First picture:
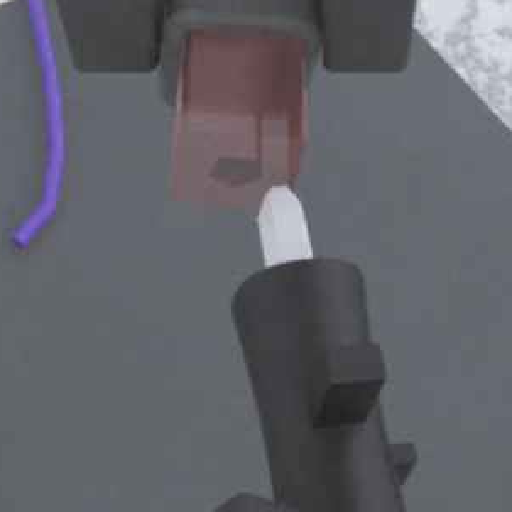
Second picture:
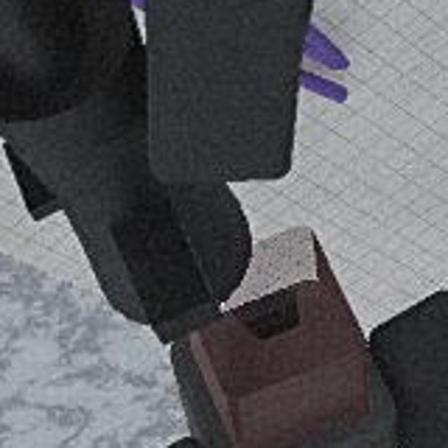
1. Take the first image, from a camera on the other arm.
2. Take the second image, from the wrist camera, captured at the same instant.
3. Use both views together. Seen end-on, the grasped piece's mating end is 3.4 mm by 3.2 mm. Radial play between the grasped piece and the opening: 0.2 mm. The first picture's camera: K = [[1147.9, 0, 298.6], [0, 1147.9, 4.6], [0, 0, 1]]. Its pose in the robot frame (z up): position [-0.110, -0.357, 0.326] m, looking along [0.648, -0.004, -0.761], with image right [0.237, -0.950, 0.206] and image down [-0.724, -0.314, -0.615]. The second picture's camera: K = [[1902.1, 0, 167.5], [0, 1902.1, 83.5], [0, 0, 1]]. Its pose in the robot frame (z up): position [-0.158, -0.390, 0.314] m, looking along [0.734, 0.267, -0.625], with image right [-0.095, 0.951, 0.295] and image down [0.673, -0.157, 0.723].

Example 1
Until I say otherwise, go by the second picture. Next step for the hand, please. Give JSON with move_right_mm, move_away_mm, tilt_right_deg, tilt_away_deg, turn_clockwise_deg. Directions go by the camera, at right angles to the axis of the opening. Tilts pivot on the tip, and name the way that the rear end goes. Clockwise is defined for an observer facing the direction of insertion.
{"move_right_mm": 3.6, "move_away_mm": -0.9, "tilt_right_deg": 9, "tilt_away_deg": 2, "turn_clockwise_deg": 0}
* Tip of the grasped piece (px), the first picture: (277, 192)
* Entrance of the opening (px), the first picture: (235, 172)
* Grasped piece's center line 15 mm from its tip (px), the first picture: (315, 389)
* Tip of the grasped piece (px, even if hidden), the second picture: (206, 304)
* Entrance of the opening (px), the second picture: (269, 309)
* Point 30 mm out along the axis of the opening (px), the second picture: (221, 9)
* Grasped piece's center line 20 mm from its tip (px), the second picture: (108, 145)
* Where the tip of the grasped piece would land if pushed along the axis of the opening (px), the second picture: (207, 306)
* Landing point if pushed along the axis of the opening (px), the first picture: (277, 188)

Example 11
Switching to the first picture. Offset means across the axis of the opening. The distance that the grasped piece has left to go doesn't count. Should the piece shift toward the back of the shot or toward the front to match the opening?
Toward the front

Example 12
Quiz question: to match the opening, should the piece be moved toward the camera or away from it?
Toward it
